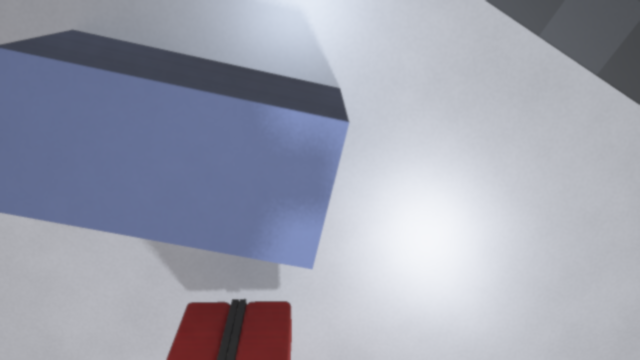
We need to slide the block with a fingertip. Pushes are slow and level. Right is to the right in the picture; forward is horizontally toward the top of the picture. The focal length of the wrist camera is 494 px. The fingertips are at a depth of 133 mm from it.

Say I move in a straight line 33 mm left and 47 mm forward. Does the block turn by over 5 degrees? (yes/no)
yes
